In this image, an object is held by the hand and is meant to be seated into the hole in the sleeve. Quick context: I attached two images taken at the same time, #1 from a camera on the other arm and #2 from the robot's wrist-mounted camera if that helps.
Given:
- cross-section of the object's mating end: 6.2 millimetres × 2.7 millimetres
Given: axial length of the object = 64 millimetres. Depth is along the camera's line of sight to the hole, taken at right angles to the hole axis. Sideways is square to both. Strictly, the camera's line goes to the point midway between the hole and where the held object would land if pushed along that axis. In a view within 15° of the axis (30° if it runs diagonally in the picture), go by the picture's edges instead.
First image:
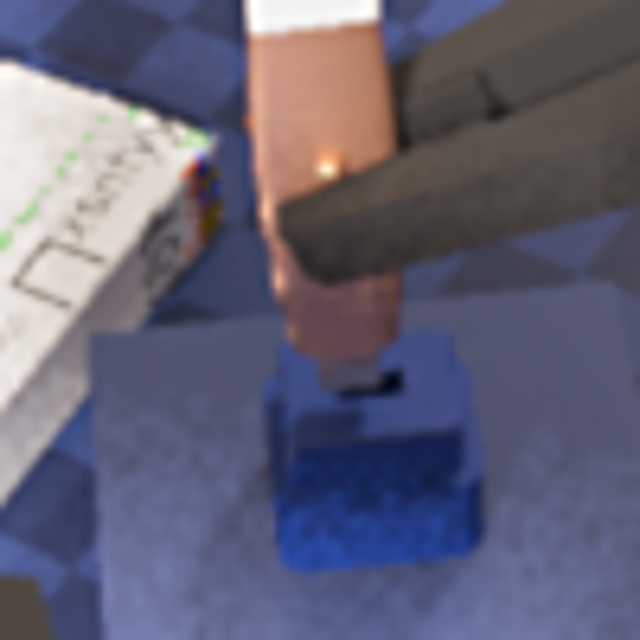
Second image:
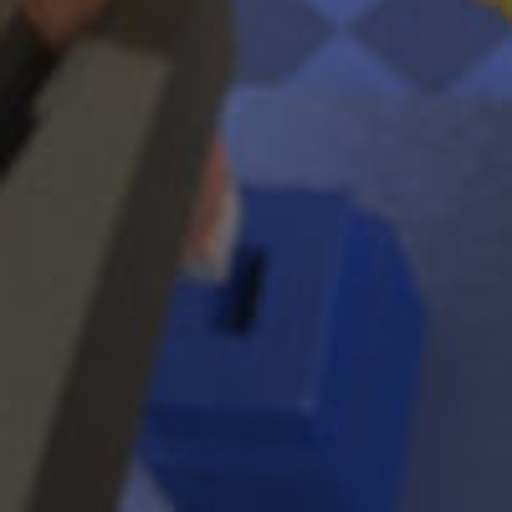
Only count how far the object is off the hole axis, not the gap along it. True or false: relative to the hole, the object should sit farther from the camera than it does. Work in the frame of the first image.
True

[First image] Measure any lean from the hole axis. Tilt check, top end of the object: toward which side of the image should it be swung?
Right

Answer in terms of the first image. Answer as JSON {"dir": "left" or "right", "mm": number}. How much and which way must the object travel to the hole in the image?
{"dir": "right", "mm": 1.9}

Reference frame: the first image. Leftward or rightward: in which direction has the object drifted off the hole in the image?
Leftward

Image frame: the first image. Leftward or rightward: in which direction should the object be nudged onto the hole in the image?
Rightward
